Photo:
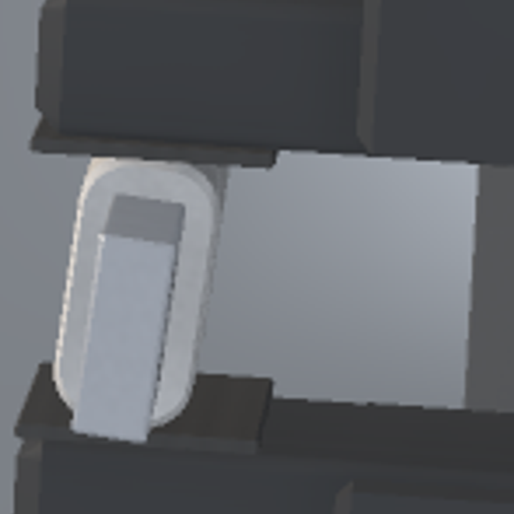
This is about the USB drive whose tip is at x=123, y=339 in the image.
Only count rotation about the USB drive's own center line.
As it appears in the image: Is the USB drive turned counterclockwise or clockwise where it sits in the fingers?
clockwise

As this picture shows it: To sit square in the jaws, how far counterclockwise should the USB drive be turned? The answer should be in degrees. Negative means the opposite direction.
5

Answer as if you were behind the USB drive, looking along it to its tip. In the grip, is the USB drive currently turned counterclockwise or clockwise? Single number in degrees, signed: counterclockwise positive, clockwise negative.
5
